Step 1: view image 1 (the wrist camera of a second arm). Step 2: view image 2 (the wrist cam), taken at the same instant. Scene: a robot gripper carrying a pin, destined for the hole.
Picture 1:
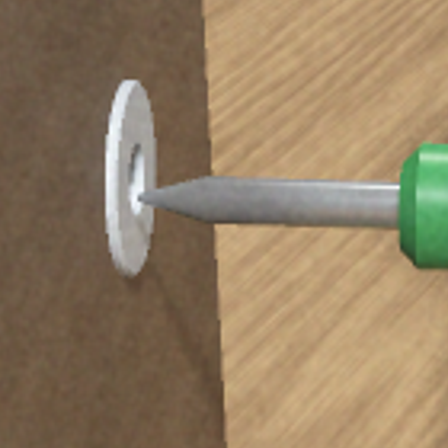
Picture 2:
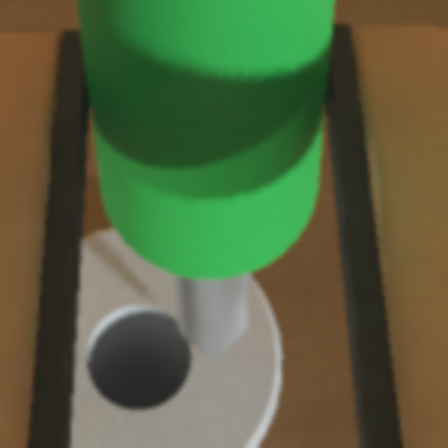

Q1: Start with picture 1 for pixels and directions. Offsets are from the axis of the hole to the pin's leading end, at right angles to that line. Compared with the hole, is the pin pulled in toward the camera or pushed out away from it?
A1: Pulled in

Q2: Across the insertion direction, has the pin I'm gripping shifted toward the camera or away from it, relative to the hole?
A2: It has shifted toward the camera.

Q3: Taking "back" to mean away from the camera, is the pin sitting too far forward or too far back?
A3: too far forward

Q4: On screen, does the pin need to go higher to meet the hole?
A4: Yes

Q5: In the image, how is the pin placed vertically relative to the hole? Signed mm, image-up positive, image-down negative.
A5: -2 mm
